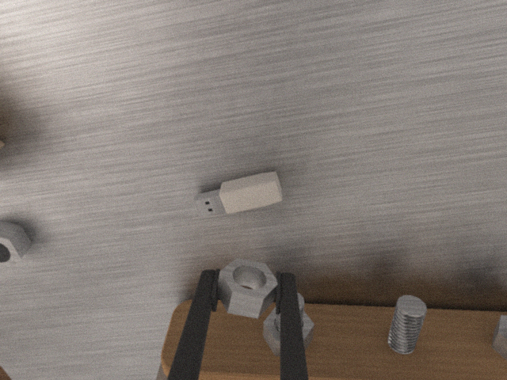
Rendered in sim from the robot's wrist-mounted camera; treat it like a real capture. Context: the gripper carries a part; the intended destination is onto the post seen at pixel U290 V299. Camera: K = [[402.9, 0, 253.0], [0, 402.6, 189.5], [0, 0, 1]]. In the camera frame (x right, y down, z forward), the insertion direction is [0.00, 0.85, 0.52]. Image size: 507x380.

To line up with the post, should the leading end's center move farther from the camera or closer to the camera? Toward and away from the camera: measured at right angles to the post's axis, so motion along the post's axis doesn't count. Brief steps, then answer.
Leading end at (244, 297), post at (290, 299)
Gap along the axis ≈ 13.2 mm
Pushed straight on, it lands at (244, 321)
Its miss has a component of 23.0 px closer to the camera
Scale that way ≈ 1.9 px/mm
Offset = 23.0 / 1.9 = 12.1 mm
=> farther
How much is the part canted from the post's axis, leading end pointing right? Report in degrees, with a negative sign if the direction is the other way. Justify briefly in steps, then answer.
Leading end at (244, 297)
10 mm back along its center line: (249, 277)
If it were straight, that would be at (243, 277)
The difference has a component of 5.6 px right
At about 2.72 px/mm, that's 5.6 / 2.72 = 2.1 mm
Its rear end leans asin(2.1 / 10) = 12° that way, so its leading end points left
=> -12
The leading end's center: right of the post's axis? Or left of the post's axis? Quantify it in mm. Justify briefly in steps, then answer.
Leading end at (244, 297), post at (290, 299)
Gap along the axis ≈ 13.2 mm
Pushed straight on, it lands at (244, 321)
Its miss has a component of 45.1 px left
Scale that way ≈ 2.46 px/mm
Offset = 45.1 / 2.46 = 18.3 mm
=> left, 18.3 mm
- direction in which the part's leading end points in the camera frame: [-0.21, 0.86, 0.47]
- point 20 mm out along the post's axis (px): (292, 263)
